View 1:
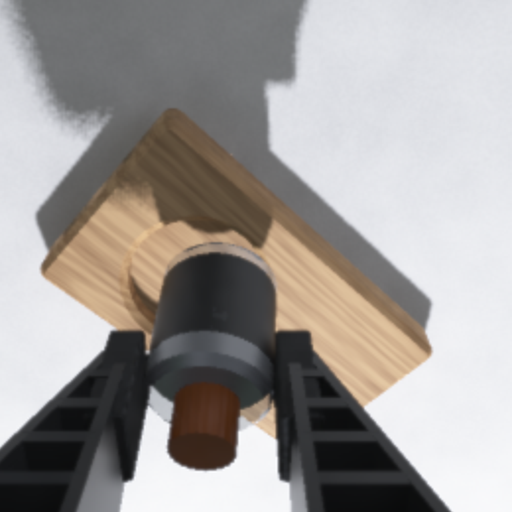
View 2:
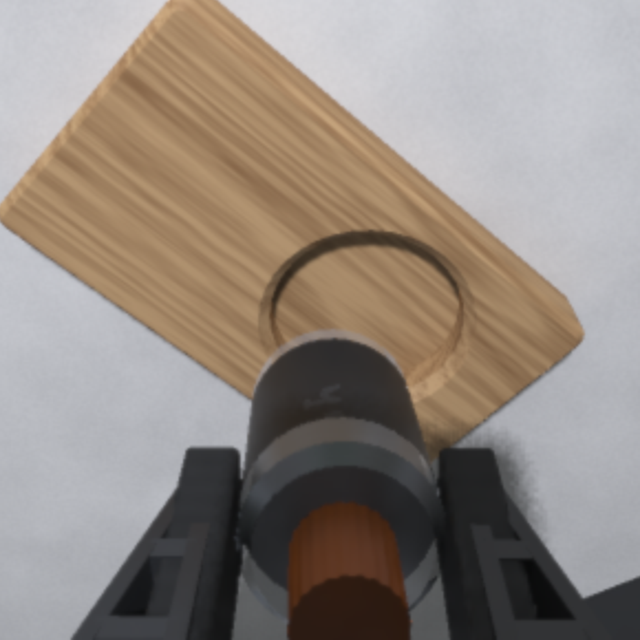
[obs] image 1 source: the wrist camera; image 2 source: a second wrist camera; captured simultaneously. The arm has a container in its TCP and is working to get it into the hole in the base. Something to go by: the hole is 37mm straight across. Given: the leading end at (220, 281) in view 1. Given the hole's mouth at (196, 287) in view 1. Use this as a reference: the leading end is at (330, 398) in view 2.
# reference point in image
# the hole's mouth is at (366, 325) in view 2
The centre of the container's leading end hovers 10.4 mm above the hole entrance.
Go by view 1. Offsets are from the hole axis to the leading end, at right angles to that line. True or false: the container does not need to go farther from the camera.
False

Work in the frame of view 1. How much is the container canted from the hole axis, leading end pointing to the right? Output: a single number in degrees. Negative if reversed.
+1

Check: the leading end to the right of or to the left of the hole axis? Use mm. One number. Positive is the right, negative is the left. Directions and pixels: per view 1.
+6.0

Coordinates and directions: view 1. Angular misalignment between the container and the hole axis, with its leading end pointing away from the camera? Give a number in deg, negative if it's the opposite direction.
-13

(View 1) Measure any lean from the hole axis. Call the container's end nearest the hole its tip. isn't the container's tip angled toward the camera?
yes
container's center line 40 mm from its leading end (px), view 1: (206, 413)
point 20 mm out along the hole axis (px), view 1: (191, 328)
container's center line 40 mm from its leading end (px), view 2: (344, 568)
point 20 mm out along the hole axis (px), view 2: (372, 403)
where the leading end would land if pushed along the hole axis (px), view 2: (330, 359)
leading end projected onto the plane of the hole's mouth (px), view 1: (221, 261)

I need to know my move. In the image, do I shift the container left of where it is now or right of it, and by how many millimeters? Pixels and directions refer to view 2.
Right of it, 7.1 mm

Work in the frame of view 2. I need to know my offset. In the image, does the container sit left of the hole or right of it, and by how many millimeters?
Left of it, 7.1 mm
